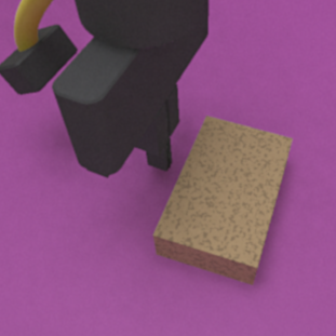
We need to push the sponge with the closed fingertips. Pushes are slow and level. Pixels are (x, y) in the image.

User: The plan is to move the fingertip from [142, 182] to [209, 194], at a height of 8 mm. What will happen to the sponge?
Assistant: It slides along with almost no turn.
